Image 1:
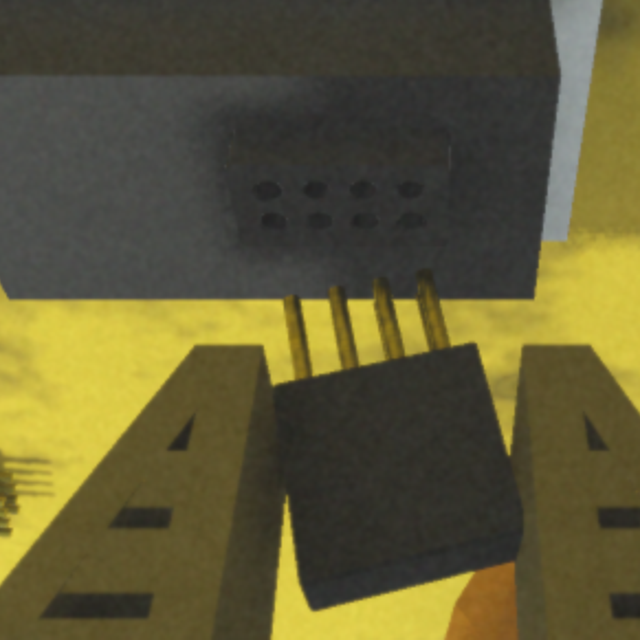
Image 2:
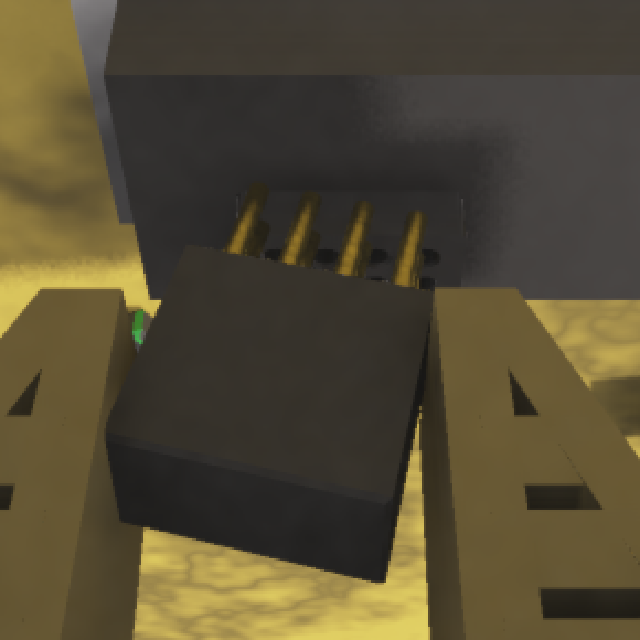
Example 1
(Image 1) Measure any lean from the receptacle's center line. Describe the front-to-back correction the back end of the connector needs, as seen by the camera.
Leaning toward the camera
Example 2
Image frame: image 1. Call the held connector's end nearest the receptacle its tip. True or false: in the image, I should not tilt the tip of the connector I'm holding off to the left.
True
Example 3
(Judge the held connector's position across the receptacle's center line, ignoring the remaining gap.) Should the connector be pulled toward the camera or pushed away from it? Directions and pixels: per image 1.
pulled
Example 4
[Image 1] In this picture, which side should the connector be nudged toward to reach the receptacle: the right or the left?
It should be nudged toward the left.
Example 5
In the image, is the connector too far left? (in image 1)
No
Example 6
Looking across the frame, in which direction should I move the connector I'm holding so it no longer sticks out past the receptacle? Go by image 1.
To the left.
